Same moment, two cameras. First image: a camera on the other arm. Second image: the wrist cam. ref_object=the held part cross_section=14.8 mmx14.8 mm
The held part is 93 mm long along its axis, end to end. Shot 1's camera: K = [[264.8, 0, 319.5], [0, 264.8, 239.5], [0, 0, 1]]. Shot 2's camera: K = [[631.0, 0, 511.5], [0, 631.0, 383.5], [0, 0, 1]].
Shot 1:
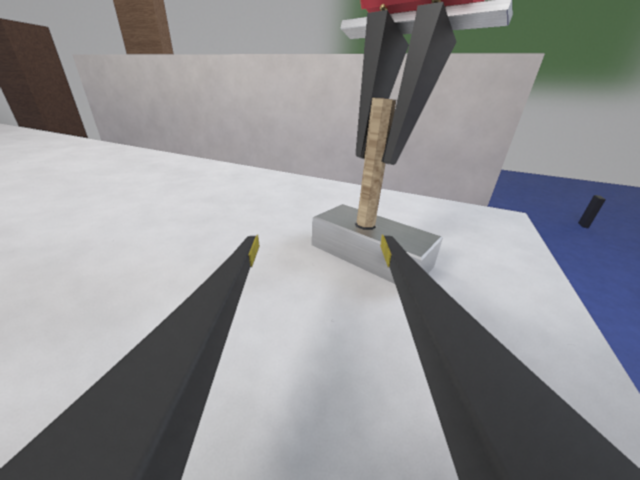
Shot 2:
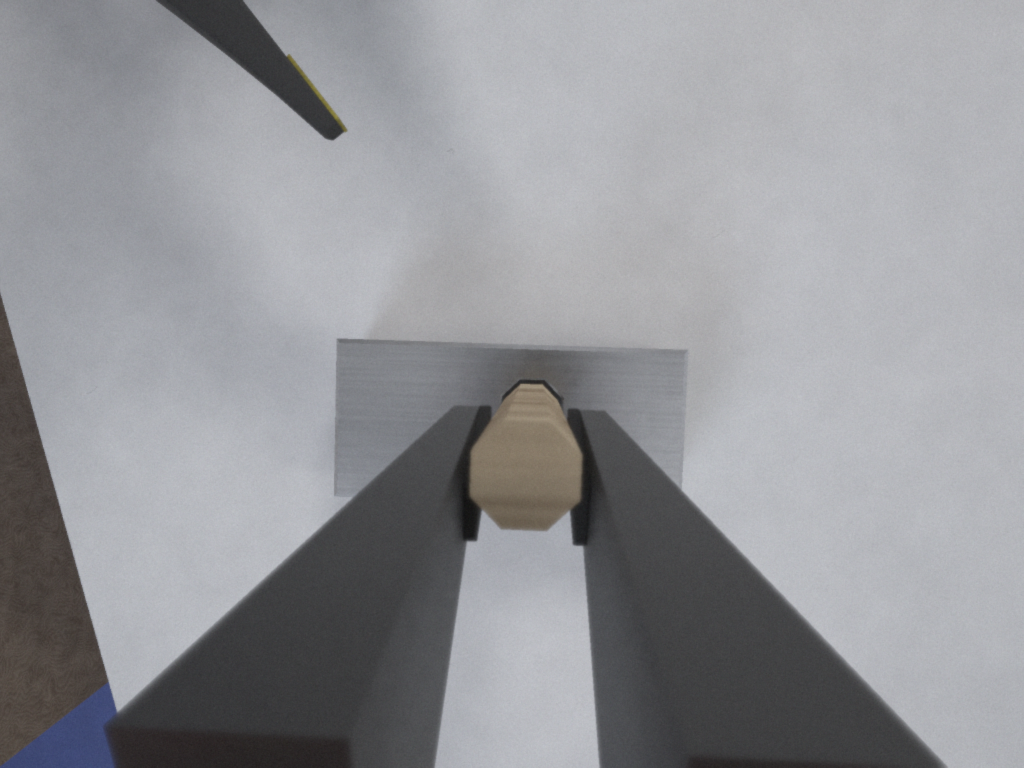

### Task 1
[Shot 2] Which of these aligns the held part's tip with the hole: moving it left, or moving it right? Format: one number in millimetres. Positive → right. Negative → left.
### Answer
0.1

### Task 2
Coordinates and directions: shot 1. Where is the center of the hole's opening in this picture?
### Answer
(365, 225)

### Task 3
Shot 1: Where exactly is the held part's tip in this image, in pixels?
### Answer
(365, 223)

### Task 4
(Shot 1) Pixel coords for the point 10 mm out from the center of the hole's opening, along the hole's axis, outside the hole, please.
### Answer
(366, 214)

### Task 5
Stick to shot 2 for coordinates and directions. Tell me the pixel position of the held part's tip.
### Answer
(530, 410)

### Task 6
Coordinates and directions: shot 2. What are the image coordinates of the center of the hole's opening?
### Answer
(531, 409)

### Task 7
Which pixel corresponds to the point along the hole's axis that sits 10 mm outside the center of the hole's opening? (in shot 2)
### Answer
(531, 413)

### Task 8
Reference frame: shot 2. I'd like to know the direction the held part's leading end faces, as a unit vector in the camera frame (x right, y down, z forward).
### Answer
[0.04, -0.05, 1.00]

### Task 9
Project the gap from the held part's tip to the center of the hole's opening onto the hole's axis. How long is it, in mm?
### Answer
1.7 mm

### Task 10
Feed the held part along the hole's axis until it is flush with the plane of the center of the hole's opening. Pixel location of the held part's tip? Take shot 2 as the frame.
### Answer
(530, 410)

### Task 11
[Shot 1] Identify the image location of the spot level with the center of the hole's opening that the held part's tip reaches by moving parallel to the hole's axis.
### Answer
(365, 225)

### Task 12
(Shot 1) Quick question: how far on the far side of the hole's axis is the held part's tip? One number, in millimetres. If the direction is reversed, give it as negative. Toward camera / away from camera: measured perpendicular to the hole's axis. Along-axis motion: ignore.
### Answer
0.0
